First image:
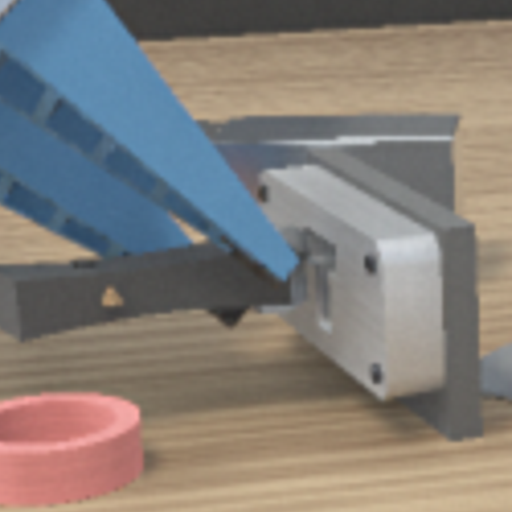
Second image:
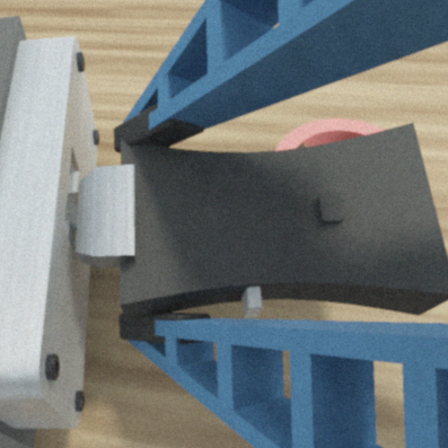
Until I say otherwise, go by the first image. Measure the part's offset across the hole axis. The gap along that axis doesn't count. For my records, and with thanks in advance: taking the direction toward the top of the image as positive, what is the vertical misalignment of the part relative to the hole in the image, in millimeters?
+5 mm
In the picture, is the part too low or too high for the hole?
It's too high in the picture.
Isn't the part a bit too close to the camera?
No
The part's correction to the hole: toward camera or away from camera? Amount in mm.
Toward camera, 6 mm.
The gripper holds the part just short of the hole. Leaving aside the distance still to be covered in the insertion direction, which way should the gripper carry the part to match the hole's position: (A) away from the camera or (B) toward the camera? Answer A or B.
B
